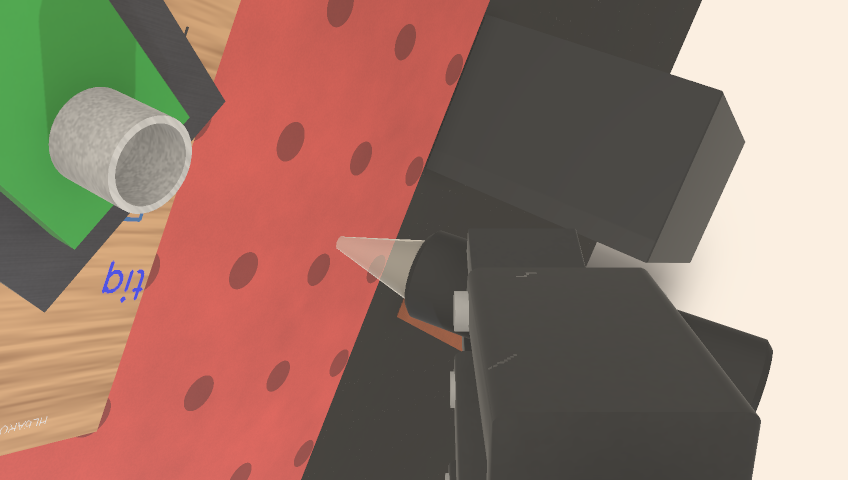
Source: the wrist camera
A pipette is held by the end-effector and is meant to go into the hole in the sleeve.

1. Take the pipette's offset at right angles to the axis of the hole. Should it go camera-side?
No.
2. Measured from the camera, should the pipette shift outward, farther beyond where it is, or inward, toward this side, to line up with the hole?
Outward
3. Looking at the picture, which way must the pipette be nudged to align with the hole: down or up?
Down
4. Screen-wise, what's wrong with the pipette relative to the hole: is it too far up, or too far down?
It's too far up on the screen.
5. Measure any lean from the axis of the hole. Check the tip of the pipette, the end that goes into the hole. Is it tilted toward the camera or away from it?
Toward the camera
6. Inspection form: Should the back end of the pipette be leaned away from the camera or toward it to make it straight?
The back end should be leaned 5° toward the camera.
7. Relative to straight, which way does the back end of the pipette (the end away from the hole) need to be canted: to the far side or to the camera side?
Camera side
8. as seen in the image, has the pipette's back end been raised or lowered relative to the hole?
it's been raised.
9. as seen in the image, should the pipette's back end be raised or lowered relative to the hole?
it should be lowered.
